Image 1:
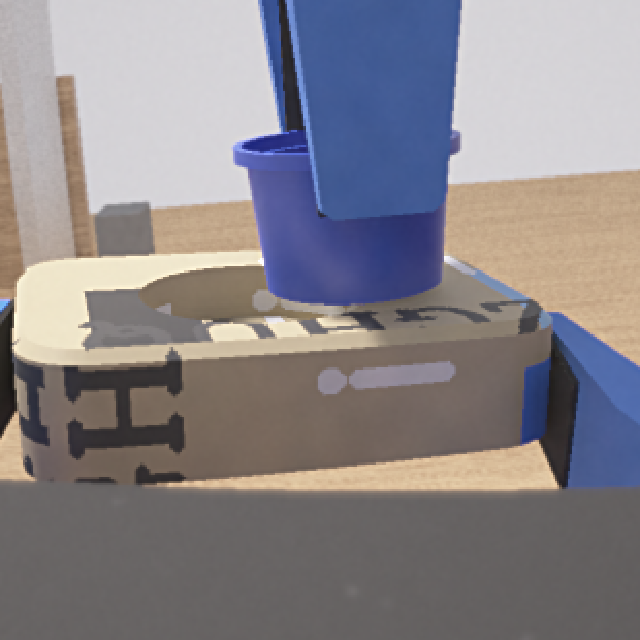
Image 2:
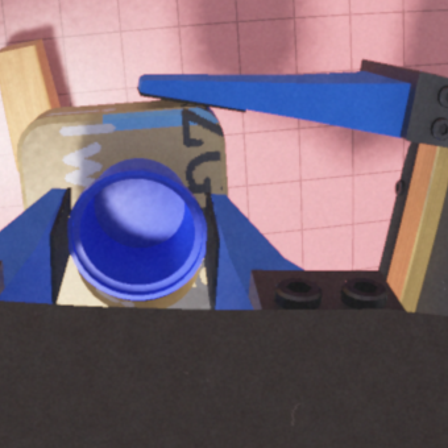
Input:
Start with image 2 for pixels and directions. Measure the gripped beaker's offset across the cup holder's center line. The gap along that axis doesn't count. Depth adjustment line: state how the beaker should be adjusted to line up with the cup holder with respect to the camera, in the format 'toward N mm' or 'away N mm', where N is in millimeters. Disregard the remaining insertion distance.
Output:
away 13.3 mm
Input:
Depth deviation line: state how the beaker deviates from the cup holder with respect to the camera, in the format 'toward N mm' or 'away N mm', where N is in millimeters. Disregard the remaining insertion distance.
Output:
toward 13.3 mm
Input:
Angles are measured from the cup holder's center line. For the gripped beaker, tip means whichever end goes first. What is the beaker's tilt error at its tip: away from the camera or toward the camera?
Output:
The tip is off by 4° toward the camera.
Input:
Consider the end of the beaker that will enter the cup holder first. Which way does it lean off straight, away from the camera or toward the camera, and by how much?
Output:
Toward the camera, 4°
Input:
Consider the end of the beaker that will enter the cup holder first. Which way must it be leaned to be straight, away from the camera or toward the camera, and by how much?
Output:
Away from the camera, 4°
